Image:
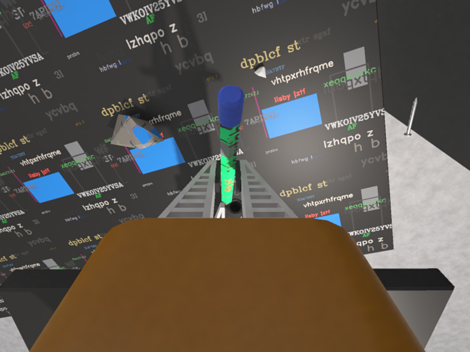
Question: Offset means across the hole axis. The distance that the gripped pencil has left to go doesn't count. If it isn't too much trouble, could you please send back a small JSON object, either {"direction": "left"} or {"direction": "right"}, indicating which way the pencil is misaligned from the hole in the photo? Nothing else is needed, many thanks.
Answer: {"direction": "left"}
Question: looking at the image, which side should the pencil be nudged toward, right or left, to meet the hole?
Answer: right
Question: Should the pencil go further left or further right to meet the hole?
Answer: right
